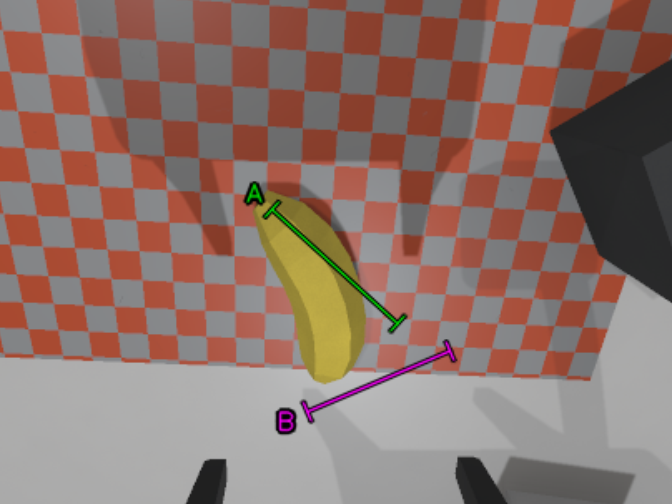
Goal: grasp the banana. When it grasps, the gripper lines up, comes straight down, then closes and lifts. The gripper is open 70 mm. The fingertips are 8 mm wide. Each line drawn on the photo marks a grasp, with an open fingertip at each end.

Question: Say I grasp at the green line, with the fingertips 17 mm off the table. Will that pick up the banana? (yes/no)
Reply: no
